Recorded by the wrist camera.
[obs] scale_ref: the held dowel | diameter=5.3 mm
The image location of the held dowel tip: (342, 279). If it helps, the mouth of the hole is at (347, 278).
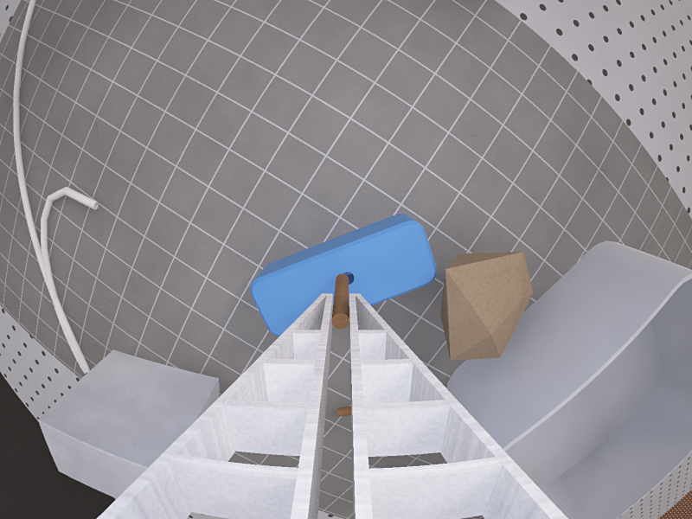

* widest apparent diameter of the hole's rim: 13 px
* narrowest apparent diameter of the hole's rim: 13 px
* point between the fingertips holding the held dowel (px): (341, 306)
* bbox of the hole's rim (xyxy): [340, 271, 354, 284]
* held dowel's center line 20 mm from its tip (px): (341, 296)
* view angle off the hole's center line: 17 degrees
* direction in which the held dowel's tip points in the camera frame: [0.00, -0.24, 0.97]
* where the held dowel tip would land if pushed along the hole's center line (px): (342, 278)
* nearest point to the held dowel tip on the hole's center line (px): (347, 279)

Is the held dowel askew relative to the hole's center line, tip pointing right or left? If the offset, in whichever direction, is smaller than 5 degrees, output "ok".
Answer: ok

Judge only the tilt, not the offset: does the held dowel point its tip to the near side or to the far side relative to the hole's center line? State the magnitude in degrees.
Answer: far side, 1 degree
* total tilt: 1 degree
